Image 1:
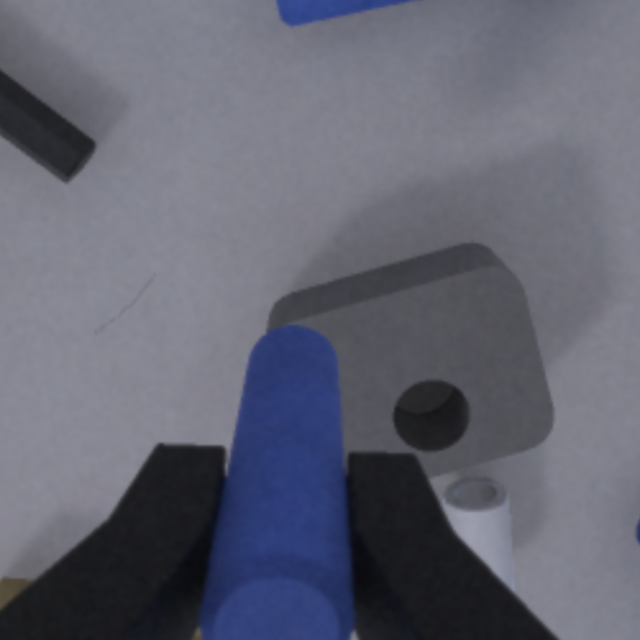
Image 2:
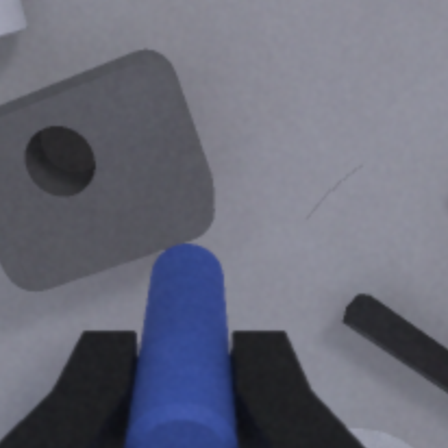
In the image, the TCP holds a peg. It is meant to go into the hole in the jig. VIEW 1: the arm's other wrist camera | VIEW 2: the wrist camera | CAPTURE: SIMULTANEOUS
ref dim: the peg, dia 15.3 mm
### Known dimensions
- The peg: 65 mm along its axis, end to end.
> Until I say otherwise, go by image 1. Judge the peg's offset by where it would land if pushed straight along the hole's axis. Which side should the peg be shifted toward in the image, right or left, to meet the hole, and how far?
Right, 24 mm
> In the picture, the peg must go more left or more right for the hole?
More right
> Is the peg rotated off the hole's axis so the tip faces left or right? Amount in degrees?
right, 1 degree
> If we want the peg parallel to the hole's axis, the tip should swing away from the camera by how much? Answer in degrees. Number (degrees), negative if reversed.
2
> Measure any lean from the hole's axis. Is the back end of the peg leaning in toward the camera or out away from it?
away
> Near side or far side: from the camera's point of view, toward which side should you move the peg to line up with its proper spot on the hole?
Far side
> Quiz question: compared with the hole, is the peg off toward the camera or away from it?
Toward it
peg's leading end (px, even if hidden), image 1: (293,363)
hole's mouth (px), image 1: (431,416)
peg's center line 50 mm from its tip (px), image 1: (282,540)
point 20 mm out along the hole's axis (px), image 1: (447,463)
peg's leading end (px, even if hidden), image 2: (187,275)
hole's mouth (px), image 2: (60,162)
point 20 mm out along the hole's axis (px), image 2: (43,190)
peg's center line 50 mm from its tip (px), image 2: (183,400)
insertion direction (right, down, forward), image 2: [0.00, -0.54, 0.84]
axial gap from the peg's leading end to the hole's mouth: 21 mm
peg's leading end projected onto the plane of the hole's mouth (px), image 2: (188,238)
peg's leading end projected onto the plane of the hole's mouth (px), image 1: (295,324)
